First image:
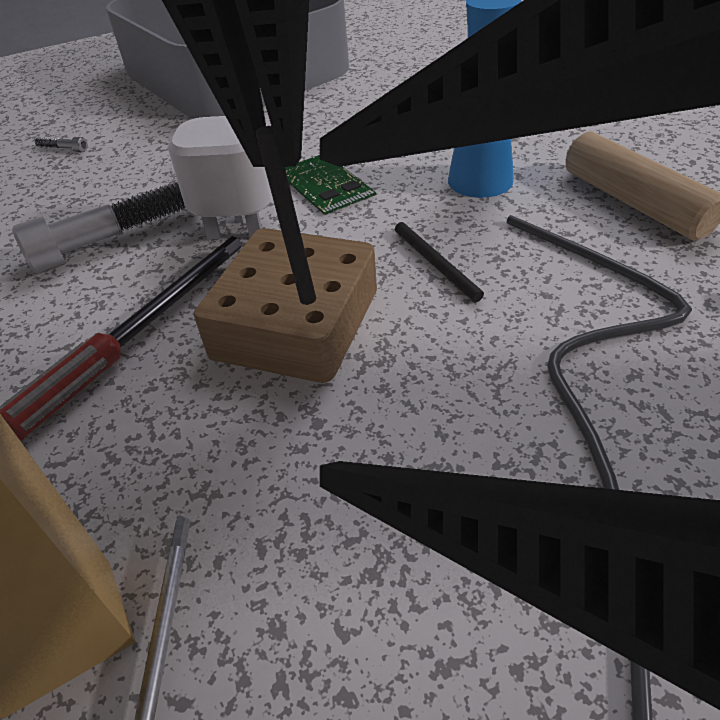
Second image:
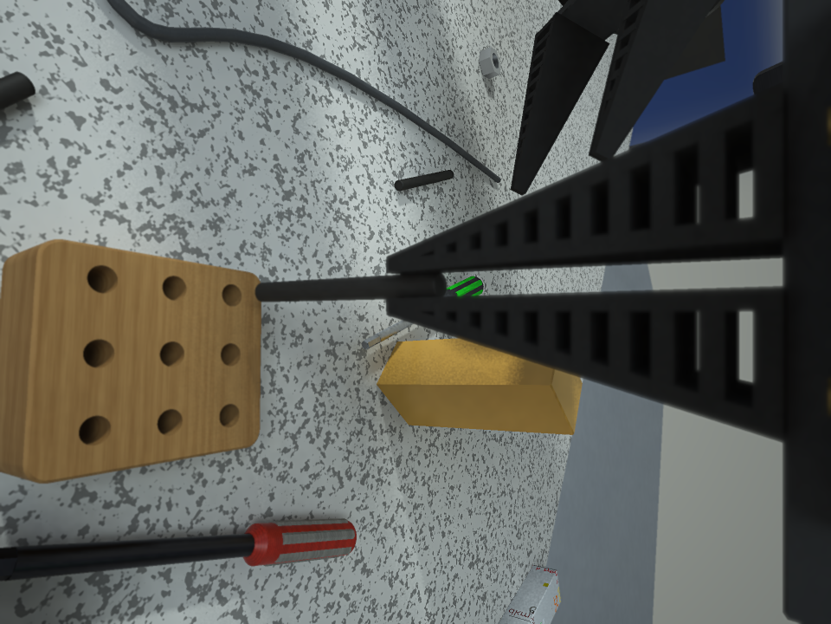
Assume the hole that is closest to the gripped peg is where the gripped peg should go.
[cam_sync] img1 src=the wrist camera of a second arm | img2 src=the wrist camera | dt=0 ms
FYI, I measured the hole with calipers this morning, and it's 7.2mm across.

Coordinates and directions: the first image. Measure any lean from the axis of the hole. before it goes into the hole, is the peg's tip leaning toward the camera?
yes
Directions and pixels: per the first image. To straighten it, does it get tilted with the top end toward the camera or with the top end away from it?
Top toward
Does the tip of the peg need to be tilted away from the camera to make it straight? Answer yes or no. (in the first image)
yes
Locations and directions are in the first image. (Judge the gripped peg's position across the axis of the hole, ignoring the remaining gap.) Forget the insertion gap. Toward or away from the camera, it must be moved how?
Away from the camera
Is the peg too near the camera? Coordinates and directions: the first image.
Yes
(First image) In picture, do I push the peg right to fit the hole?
Yes
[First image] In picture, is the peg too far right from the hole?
No
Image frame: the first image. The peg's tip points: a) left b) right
b
